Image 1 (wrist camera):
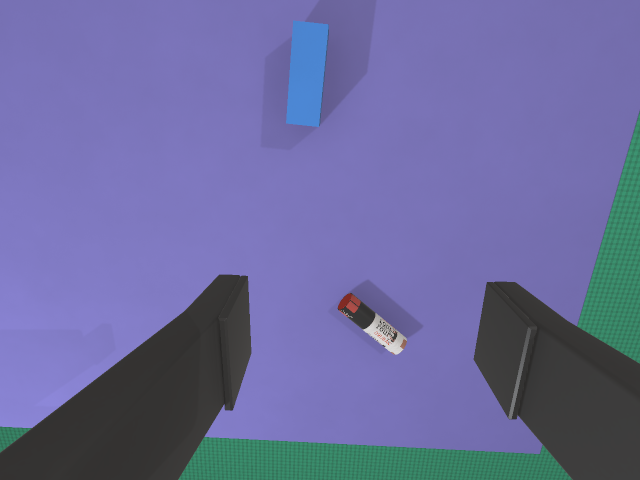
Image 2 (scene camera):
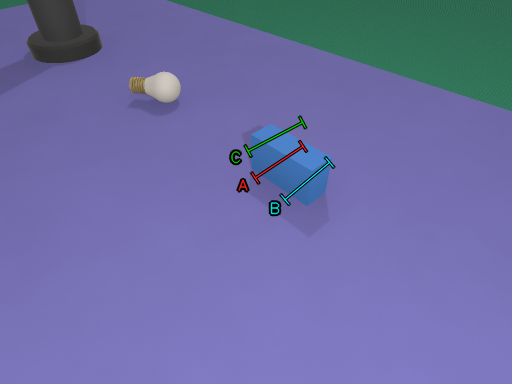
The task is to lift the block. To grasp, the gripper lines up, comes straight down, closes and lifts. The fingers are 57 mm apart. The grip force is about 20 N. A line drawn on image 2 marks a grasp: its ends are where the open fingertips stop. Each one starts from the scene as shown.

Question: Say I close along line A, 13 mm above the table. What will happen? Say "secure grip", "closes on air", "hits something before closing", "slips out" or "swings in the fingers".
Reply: secure grip

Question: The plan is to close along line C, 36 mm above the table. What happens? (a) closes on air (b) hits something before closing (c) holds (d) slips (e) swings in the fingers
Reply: a
